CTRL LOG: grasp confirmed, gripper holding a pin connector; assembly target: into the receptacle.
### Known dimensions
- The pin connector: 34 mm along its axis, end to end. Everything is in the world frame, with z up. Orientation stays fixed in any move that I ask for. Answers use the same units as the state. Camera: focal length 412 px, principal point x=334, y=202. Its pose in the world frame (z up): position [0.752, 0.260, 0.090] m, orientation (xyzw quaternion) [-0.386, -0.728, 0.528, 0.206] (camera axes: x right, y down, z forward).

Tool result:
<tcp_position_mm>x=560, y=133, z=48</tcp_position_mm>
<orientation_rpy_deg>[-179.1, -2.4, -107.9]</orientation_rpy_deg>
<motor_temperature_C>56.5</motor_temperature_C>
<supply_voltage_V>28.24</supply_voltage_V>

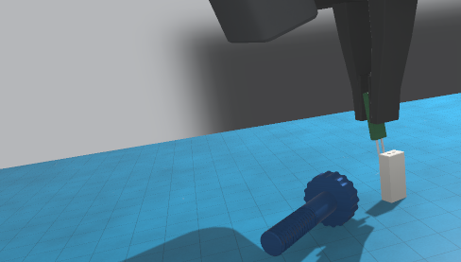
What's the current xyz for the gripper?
x=560, y=133, z=48

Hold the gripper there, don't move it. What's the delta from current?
x=0, y=0, z=0
